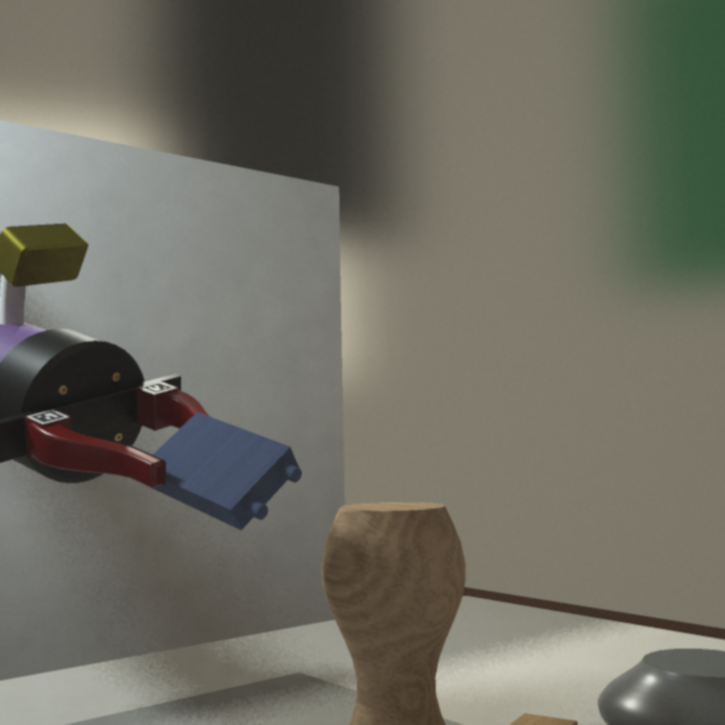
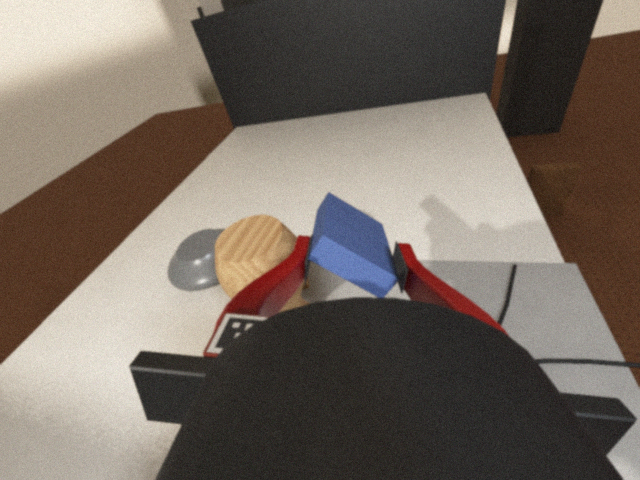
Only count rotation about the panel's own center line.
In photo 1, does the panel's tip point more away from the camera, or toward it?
Toward

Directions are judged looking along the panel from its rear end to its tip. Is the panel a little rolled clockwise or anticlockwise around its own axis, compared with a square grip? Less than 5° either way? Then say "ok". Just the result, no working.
Clockwise

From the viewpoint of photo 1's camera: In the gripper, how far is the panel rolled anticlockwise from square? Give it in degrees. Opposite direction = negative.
27.7
